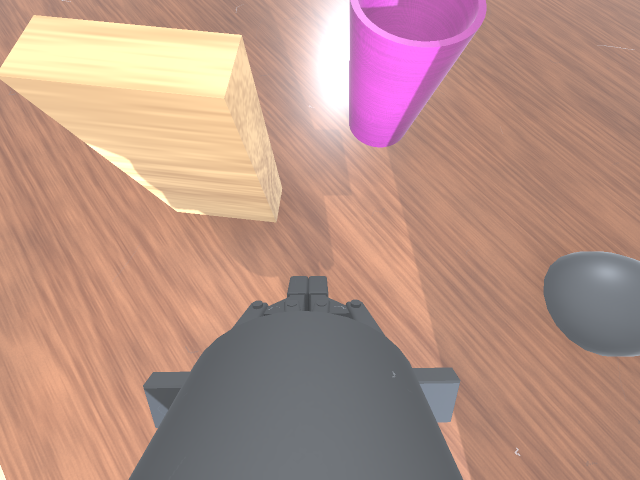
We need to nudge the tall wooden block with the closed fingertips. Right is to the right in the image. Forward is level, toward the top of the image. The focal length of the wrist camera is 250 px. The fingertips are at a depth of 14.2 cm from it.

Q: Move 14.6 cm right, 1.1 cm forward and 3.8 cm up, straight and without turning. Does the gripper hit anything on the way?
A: No

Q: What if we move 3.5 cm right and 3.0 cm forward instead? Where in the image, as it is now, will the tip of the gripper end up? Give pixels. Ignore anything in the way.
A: (367, 244)
